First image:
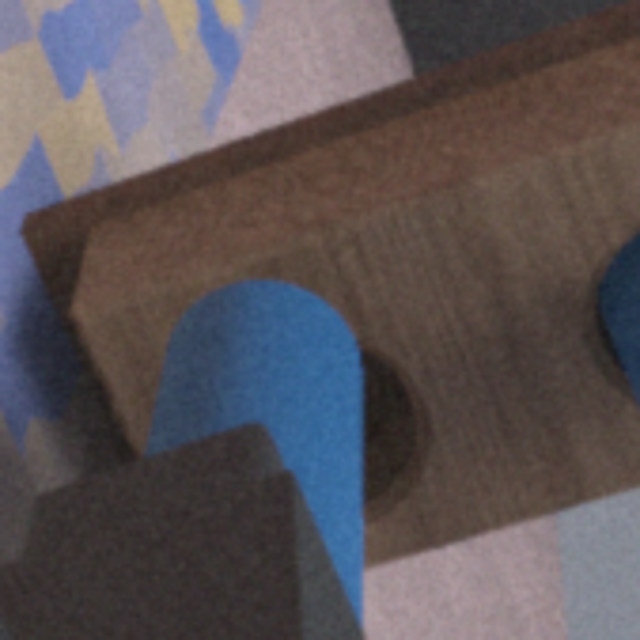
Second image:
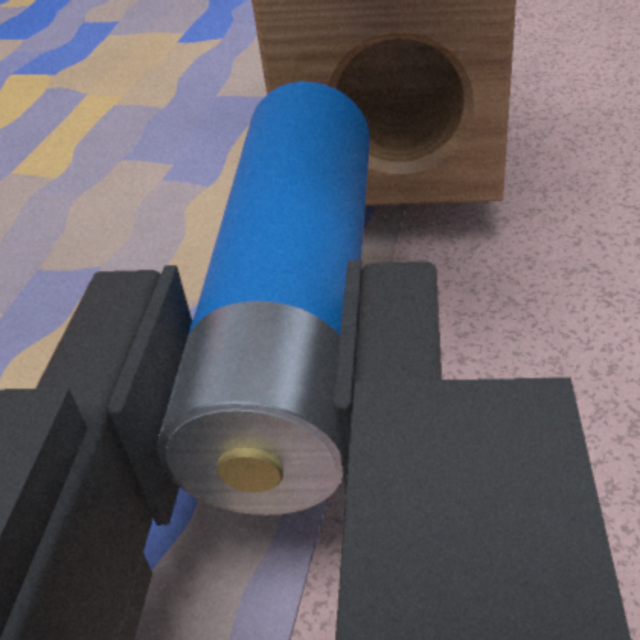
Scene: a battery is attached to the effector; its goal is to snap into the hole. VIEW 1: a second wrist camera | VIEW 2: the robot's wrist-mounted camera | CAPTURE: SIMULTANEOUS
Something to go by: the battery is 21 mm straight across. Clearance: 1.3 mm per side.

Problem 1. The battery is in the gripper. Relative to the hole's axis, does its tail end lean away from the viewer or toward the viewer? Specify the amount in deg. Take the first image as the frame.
1° away

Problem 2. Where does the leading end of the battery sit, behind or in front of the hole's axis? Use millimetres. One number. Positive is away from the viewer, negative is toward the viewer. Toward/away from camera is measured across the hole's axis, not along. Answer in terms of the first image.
-14

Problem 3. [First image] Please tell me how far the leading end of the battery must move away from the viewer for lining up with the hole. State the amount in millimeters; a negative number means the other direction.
+14
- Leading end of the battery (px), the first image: (262, 365)
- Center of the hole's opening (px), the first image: (315, 436)
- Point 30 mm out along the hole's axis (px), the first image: (320, 600)
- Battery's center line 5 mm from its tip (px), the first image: (260, 390)
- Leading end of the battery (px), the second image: (309, 138)
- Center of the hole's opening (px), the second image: (399, 108)
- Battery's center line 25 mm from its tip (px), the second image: (294, 224)
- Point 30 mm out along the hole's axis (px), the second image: (397, 197)
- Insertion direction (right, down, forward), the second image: [0.04, -0.70, 0.72]
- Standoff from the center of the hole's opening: 9 mm
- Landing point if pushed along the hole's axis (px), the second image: (314, 113)
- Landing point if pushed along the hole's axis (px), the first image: (263, 324)

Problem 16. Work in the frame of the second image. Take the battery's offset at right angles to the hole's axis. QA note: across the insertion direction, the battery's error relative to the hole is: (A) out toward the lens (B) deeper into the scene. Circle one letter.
B

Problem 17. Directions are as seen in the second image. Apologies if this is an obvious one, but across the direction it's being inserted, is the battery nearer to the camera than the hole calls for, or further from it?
further
